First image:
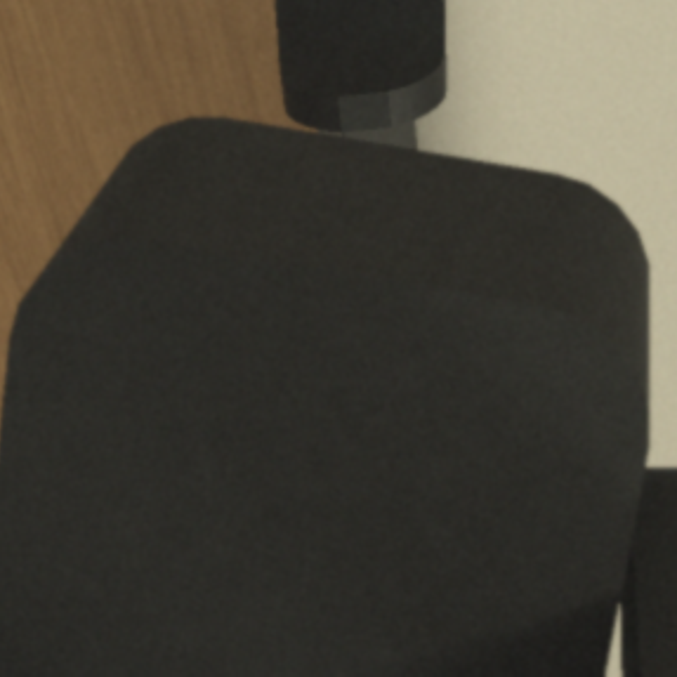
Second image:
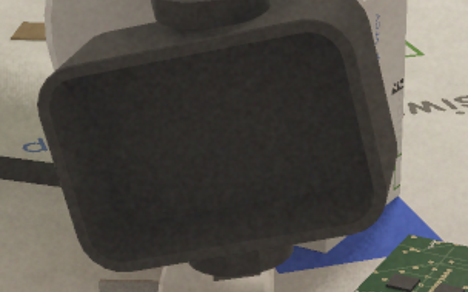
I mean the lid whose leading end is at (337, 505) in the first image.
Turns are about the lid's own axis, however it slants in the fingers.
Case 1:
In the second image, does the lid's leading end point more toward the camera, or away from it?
Toward
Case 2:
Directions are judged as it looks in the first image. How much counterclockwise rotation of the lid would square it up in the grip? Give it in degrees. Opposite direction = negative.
9.1
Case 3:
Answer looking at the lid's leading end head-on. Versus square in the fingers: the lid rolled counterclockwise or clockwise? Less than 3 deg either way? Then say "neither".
Counterclockwise
